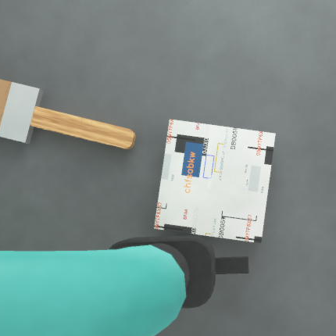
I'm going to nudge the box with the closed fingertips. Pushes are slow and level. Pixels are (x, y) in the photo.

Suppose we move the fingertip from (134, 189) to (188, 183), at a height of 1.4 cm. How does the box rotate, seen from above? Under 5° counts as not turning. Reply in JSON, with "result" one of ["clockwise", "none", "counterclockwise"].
{"result": "none"}
